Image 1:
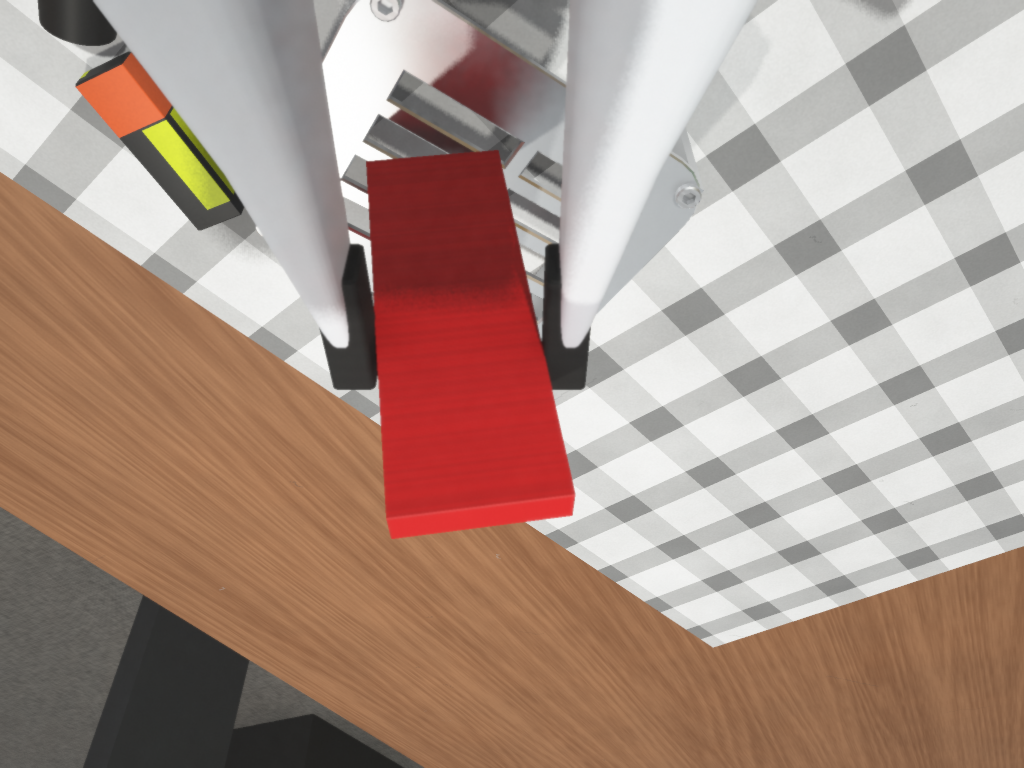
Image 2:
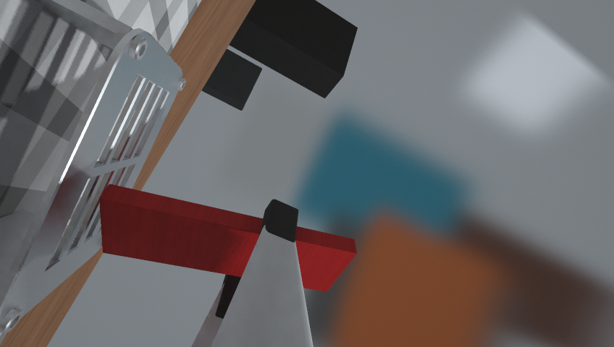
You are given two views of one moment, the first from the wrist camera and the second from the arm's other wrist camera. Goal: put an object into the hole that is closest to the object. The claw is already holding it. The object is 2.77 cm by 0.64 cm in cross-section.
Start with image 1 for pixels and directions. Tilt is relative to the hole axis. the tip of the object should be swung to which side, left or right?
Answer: right
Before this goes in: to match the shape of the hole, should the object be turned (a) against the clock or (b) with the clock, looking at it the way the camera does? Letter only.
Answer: b
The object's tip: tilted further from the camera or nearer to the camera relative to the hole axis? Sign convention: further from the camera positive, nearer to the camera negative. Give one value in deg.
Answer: -4
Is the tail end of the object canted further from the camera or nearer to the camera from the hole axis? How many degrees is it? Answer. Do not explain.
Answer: 4° further
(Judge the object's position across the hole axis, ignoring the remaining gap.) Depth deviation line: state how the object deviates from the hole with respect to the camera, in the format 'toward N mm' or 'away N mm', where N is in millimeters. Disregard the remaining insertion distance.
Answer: toward 2 mm
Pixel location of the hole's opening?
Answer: [430, 161]
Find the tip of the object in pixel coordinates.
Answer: [433, 167]
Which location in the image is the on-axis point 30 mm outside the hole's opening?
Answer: [419, 245]
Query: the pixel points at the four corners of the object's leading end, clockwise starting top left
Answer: [365, 160], [498, 149], [498, 174], [369, 185]
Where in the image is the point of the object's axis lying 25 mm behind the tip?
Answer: [444, 247]
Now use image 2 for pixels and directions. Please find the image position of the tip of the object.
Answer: [105, 220]
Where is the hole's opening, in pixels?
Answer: [91, 211]
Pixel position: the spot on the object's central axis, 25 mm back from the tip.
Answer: [184, 235]
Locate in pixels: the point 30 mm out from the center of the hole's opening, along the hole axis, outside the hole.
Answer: [180, 244]
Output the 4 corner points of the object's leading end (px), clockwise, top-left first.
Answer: [108, 183], [110, 238], [102, 252], [98, 198]
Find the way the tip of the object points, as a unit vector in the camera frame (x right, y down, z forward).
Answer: [-0.94, -0.26, -0.24]
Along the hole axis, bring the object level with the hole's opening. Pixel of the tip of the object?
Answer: [87, 213]
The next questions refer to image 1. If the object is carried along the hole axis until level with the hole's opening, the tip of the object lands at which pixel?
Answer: [435, 153]
